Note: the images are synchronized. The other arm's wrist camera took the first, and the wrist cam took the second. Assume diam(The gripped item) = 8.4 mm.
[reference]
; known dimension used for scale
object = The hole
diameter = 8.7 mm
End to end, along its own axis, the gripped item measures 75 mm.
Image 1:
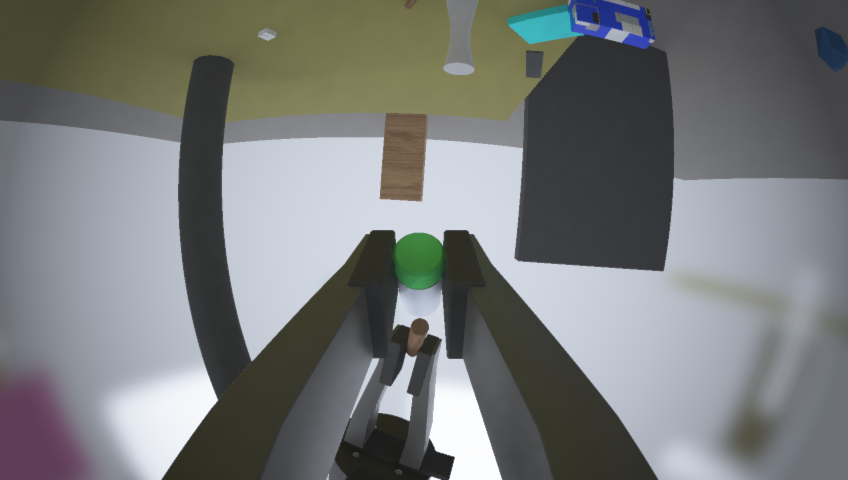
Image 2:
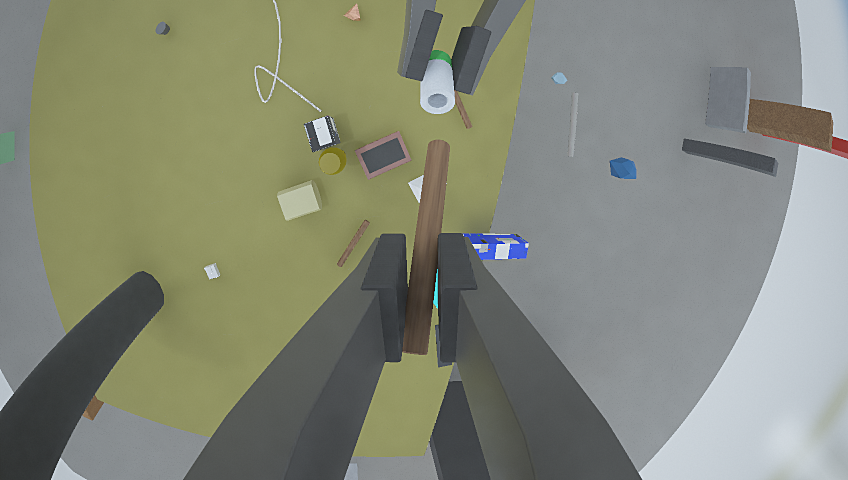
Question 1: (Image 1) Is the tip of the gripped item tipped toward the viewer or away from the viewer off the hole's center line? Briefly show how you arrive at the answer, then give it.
Tip at x=420, y=326
50 mm back along its center line: x=414, y=345
If it were straight, that would be at x=421, y=352
The difference has a component of 8.1 px away from the viewer
At about 1.58 px/mm, that's 8.1 / 1.58 = 5.1 mm
Its back end leans asin(5.1 / 50) = 6° that way, so its tip points toward the viewer
Final answer: Toward
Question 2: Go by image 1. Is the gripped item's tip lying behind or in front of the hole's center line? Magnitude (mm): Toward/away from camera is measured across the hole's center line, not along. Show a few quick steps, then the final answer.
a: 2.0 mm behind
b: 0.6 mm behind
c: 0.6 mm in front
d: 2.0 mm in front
Image 1: tip at x=420, y=326, hole at x=420, y=298
Image 2: tip at x=439, y=145, hole at x=437, y=101
Let g be the gap along the axis, d the offset away from image 1's camera, and s the offset to the right in image 1
s ≈ -1.0 mm
In image 1 it looks 13.1 mm out along the axis: 0.41 g - 0.91 d - 0.01 s = 13.1
In image 2 it looks 16.7 mm out along the axis: 0.67 g + 0.67 d + 0.32 s = 16.7
Solving: g = 27.4 mm, d = -2.0 mm
Final answer: d
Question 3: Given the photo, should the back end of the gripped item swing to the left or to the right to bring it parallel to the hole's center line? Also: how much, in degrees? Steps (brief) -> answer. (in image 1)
Tip at x=420, y=326
50 mm back along its center line: x=414, y=345
If it were straight, that would be at x=421, y=352
The difference has a component of 7.0 px to the left
At about 1.66 px/mm, that's 7.0 / 1.66 = 4.2 mm
Its back end leans asin(4.2 / 50) = 5° that way, so its tip points to the right
Final answer: 5° right
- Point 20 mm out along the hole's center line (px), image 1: x=421, y=316
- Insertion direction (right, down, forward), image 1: [0.00, -0.54, -0.84]
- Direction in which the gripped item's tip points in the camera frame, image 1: [0.09, -0.45, -0.89]
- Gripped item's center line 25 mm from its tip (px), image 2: x=431, y=204
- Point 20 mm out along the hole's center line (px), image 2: x=438, y=135
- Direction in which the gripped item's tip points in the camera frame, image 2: [0.12, -0.95, 0.29]
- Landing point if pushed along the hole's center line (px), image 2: x=437, y=98
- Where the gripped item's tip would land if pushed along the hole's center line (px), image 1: x=418, y=303
